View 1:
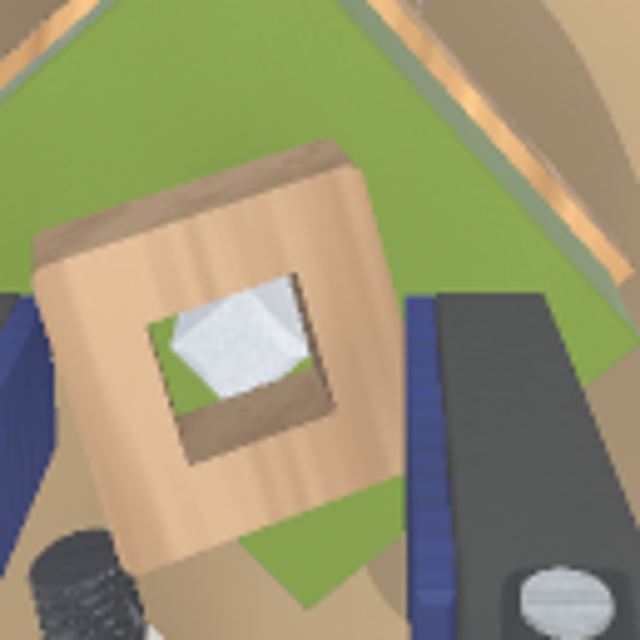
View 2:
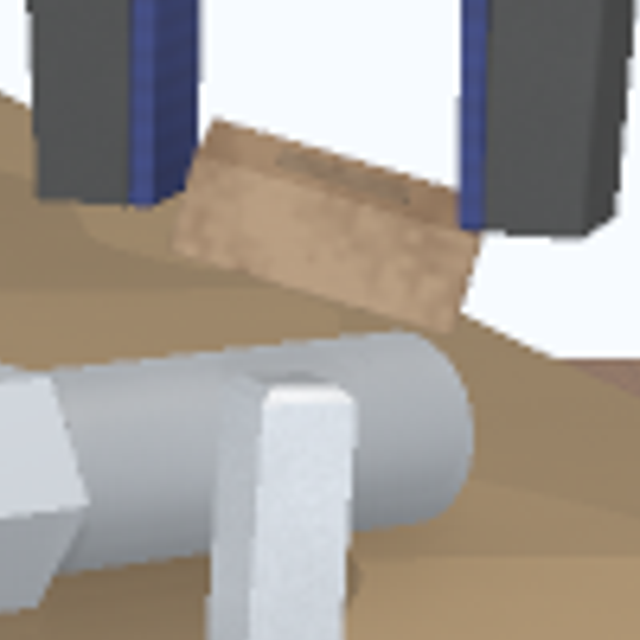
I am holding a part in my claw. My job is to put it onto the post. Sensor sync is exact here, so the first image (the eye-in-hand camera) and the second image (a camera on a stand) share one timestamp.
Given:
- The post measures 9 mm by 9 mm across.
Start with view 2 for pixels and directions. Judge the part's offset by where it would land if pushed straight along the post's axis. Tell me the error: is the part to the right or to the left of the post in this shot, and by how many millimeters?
To the right, 1.7 millimeters

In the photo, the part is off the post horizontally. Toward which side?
The right side

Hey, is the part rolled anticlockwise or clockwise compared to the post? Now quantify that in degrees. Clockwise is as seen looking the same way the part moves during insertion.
27 degrees clockwise

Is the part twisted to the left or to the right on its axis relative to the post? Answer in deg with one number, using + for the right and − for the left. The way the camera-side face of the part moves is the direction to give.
-27

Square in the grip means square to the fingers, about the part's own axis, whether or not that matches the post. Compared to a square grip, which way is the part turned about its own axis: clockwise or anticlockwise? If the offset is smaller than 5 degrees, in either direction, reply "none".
Anticlockwise

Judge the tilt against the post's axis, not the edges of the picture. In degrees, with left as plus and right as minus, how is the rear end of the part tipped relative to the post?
-13°

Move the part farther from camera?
No

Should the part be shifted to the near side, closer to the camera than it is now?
Yes
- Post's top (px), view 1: (239, 356)
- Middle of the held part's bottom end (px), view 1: (226, 326)
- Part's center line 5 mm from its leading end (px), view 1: (235, 349)
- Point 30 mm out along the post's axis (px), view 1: (211, 561)
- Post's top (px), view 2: (289, 380)
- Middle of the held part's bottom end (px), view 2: (315, 272)
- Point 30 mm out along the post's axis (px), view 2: (311, 44)
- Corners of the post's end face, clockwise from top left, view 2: (241, 373), (308, 372), (339, 387), (270, 388)
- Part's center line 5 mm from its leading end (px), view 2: (331, 219)
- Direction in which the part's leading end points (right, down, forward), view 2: [-0.26, 0.95, 0.16]
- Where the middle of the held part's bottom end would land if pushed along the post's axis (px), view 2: (309, 367)
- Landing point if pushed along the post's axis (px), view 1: (234, 282)

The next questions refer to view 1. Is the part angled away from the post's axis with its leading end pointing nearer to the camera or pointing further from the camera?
Further

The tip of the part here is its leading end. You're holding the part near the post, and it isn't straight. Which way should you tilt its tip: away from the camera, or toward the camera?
toward

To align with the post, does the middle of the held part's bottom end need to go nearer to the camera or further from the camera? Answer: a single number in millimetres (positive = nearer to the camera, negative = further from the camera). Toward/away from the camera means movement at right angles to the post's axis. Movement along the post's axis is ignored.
-7.0

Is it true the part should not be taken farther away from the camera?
No
